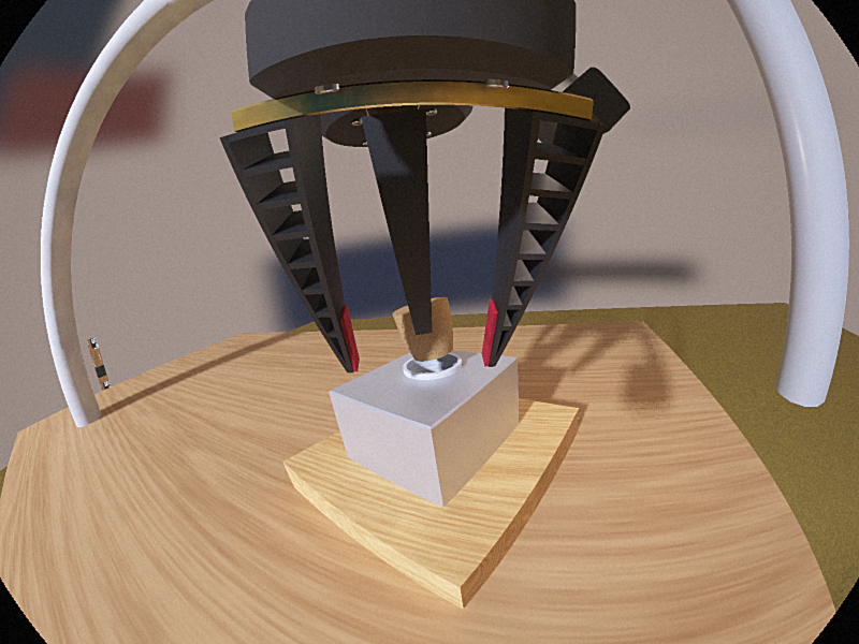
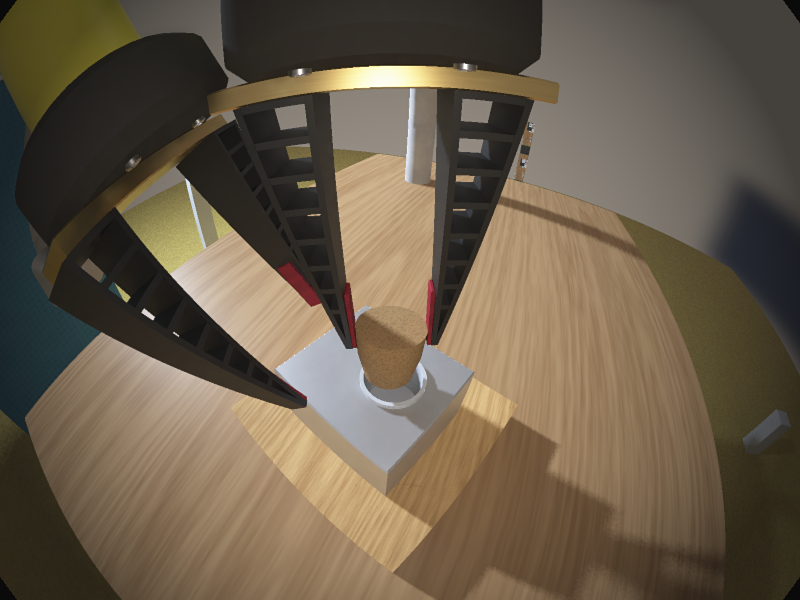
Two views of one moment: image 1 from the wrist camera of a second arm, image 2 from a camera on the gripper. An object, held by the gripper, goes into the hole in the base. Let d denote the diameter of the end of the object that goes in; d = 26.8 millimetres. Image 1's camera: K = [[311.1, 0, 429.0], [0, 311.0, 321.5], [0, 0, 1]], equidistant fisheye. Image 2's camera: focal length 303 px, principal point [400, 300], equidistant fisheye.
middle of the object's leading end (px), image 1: [433, 352]
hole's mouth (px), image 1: [432, 362]
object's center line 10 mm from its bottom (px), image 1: [428, 334]
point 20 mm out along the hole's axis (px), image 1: [427, 326]
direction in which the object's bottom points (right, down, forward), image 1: [0.27, 0.94, 0.21]
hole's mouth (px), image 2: [393, 376]
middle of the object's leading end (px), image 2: [388, 371]
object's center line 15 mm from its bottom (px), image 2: [390, 346]
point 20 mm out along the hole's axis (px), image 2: [395, 349]
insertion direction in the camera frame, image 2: [-0.06, 0.76, 0.65]
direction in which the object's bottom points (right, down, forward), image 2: [-0.07, 0.85, 0.53]
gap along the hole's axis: 6.2 mm
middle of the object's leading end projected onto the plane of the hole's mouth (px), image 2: [387, 379]
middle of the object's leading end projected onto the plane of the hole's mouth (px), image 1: [435, 364]
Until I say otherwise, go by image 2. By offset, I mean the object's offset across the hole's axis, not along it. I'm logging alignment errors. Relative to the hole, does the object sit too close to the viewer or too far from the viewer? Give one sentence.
It sits too close to the viewer.
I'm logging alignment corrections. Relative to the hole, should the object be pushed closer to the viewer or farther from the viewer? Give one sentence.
It should be pushed farther from the viewer.
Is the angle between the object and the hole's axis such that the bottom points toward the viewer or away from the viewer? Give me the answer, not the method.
toward
